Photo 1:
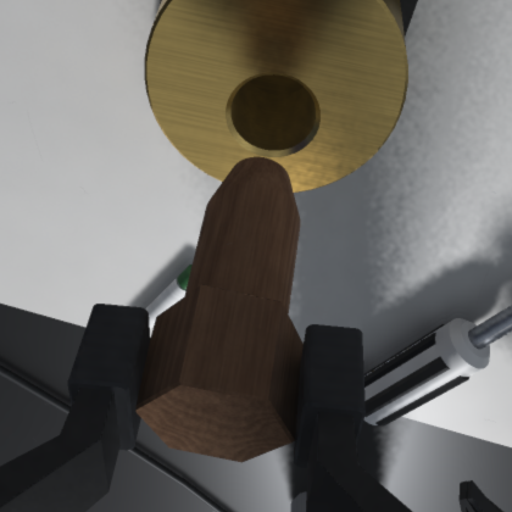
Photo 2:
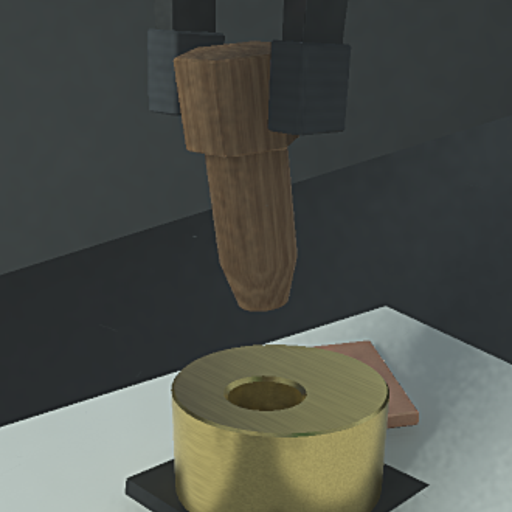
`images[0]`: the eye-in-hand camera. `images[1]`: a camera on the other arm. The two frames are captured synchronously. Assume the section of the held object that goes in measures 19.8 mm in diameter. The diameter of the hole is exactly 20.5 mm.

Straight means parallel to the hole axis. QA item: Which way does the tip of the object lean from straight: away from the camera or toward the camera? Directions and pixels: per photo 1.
The tip leans 7° toward the camera.

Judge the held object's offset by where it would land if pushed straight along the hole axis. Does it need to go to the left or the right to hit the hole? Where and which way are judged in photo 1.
right

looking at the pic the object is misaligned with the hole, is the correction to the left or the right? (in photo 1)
to the right

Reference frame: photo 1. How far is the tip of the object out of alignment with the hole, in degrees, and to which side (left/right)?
3 degrees, right

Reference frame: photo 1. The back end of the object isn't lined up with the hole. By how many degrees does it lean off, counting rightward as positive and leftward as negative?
-3°
